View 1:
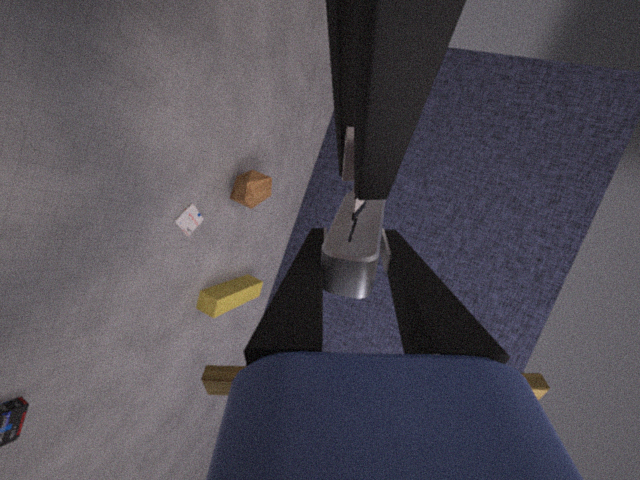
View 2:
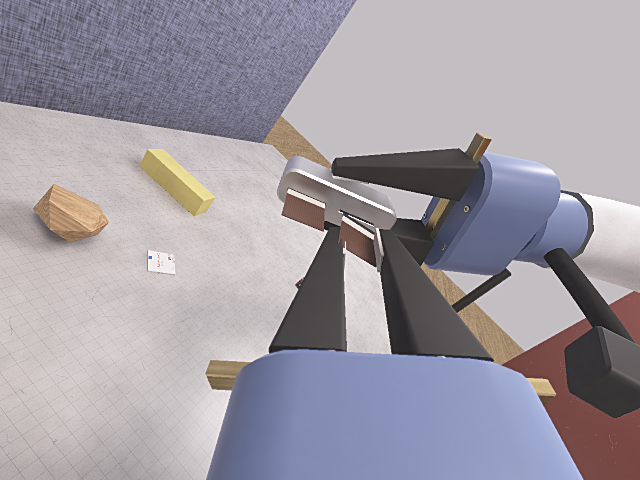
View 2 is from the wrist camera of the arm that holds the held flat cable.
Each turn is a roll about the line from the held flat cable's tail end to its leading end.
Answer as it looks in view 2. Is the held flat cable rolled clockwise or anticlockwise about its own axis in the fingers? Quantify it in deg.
clockwise, 30.6 deg
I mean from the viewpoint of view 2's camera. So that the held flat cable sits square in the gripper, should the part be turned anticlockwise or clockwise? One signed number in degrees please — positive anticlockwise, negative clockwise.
30.6
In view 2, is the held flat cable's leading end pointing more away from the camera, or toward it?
away
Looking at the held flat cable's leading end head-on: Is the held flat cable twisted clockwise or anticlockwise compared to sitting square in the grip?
anticlockwise
